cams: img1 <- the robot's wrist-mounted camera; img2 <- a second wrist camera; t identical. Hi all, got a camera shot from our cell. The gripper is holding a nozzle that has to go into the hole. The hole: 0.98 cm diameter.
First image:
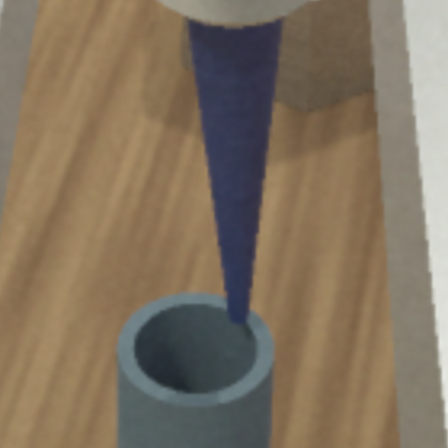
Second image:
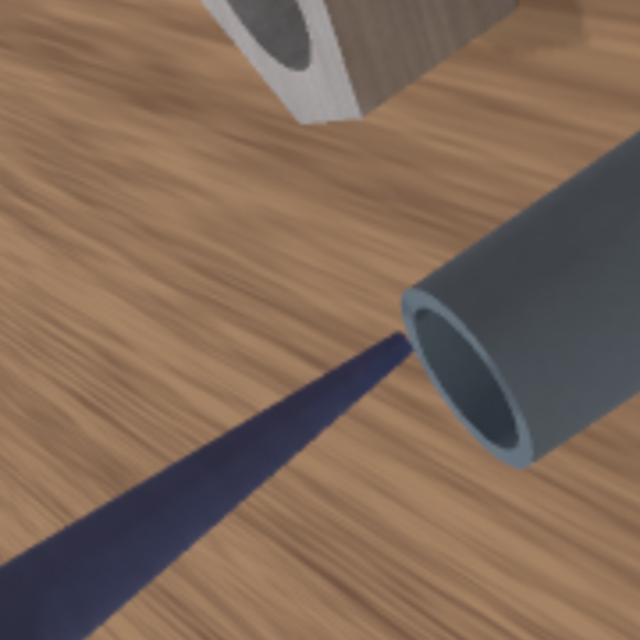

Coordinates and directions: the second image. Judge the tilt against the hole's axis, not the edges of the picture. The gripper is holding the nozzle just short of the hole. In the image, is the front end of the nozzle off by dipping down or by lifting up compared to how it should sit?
up
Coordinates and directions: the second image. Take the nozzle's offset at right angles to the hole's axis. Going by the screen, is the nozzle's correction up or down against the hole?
The correction is down on the screen.
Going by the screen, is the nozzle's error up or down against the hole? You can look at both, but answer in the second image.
The error is up on the screen.
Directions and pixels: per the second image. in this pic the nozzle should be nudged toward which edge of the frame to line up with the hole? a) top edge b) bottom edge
b
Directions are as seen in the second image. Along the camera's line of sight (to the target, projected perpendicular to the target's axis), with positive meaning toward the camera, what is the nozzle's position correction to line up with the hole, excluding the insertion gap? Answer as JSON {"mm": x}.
{"mm": 1.1}
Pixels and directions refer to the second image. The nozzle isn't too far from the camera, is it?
Yes, it is.
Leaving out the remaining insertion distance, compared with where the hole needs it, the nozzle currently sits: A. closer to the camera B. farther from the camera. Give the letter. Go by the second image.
B
